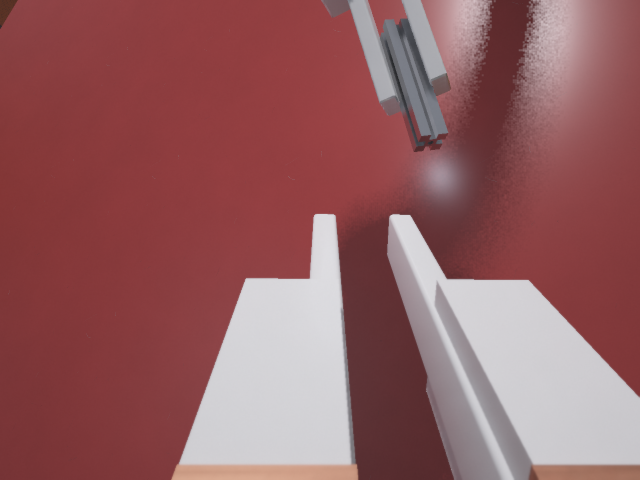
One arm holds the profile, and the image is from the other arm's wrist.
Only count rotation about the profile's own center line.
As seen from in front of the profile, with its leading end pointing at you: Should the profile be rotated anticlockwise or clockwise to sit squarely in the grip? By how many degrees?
anticlockwise, 29°

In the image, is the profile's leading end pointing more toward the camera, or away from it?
toward

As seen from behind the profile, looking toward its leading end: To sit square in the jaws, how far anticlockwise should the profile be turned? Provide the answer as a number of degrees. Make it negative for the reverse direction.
-29
